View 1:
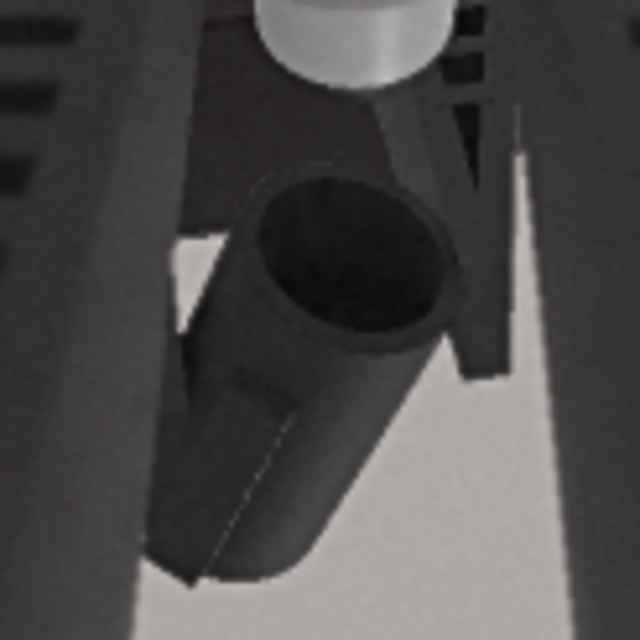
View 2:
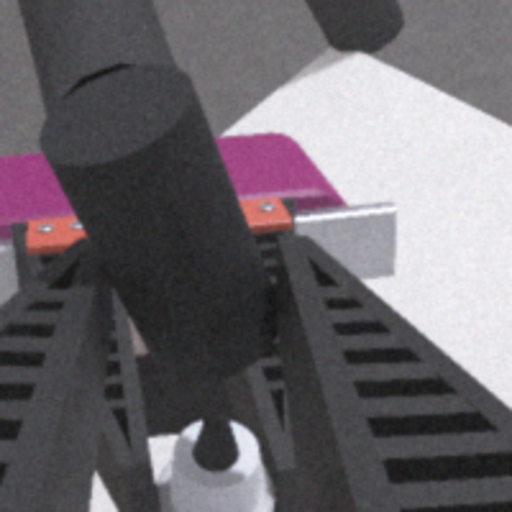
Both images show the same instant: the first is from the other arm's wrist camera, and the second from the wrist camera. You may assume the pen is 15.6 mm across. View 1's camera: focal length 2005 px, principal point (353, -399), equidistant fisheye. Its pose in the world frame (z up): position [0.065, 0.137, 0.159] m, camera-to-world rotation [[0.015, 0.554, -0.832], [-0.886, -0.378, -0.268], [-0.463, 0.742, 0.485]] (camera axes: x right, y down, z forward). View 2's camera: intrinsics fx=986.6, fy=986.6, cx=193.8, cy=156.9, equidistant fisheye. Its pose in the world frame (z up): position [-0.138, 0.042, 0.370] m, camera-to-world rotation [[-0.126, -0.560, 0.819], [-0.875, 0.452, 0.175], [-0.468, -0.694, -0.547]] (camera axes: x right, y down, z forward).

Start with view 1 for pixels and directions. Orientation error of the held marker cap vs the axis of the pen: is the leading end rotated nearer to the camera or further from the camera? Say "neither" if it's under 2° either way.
further
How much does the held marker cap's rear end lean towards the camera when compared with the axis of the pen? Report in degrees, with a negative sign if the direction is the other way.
3.6
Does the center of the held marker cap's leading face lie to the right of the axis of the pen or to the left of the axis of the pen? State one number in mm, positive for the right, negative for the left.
-0.1
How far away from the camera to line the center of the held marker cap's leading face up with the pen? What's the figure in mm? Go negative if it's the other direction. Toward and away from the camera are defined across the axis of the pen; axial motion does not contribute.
1.7
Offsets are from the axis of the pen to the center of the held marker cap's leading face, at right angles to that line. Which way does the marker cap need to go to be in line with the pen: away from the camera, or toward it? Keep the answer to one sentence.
It needs to go away from the camera.
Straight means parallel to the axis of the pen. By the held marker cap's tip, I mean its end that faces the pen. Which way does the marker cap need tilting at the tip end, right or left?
Left
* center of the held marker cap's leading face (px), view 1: (352, 253)
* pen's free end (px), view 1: (354, 78)
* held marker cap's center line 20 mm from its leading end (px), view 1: (282, 385)
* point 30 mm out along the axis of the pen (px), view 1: (353, 301)
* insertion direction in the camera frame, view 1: [0.00, -0.81, -0.59]
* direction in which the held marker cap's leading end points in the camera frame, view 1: [0.31, -0.80, -0.51]
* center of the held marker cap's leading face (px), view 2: (215, 330)
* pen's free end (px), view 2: (216, 425)
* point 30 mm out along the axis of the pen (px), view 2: (218, 291)
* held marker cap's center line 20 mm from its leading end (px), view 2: (169, 230)
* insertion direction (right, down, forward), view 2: [0.01, 0.80, 0.60]
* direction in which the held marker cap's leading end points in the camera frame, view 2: [0.32, 0.77, 0.56]
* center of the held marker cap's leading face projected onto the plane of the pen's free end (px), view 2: (214, 417)
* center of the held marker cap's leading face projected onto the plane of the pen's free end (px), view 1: (352, 95)
